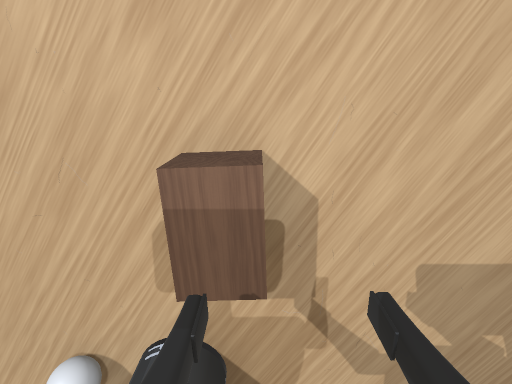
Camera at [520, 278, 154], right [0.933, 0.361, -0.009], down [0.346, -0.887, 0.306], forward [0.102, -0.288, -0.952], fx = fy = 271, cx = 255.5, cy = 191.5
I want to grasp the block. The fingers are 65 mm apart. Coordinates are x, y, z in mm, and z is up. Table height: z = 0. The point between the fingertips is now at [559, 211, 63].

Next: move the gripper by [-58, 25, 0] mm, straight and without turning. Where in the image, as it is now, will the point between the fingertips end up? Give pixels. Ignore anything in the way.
[165, 201]

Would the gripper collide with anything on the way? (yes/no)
no
